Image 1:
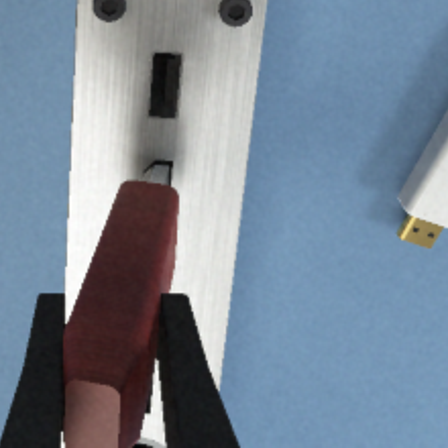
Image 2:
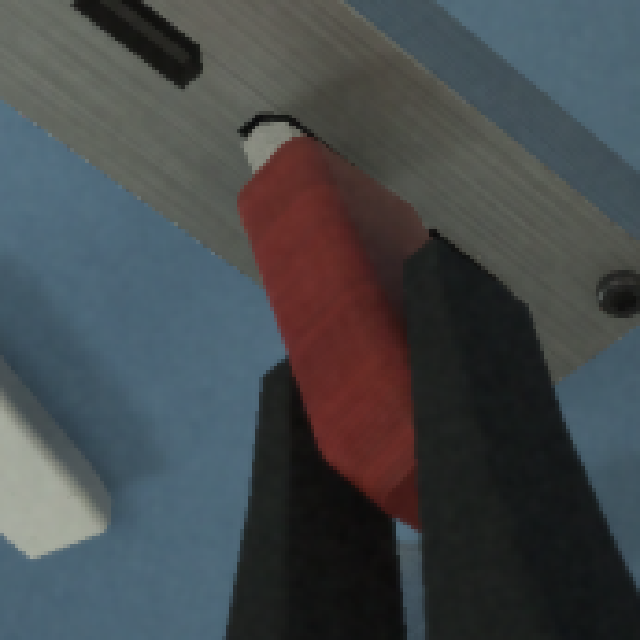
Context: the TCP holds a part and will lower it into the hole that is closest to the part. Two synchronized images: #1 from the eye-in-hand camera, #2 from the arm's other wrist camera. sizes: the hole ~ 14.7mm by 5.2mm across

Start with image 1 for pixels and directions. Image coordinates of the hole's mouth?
[155, 195]
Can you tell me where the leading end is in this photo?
[155, 199]
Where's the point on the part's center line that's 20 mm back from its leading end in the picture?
[136, 266]
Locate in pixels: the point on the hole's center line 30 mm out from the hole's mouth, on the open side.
[172, 320]
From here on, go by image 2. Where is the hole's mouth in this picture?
[306, 156]
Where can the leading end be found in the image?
[306, 160]
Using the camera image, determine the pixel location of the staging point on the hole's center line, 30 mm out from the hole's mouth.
[311, 374]
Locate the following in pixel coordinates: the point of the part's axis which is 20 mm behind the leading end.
[356, 273]
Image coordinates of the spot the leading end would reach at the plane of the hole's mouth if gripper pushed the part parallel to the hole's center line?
[306, 154]
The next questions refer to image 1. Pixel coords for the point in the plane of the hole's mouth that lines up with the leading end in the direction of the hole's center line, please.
[154, 196]
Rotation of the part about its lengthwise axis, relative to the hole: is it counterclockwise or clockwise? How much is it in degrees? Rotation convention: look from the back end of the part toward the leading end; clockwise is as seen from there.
counterclockwise, 1.2 degrees
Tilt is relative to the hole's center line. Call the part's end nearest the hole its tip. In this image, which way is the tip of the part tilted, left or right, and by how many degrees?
Right, 12.5 degrees
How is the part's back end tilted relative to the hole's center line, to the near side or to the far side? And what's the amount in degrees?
near side, 6.4 degrees
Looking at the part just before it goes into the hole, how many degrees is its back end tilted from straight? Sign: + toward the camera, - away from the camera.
+6.4°
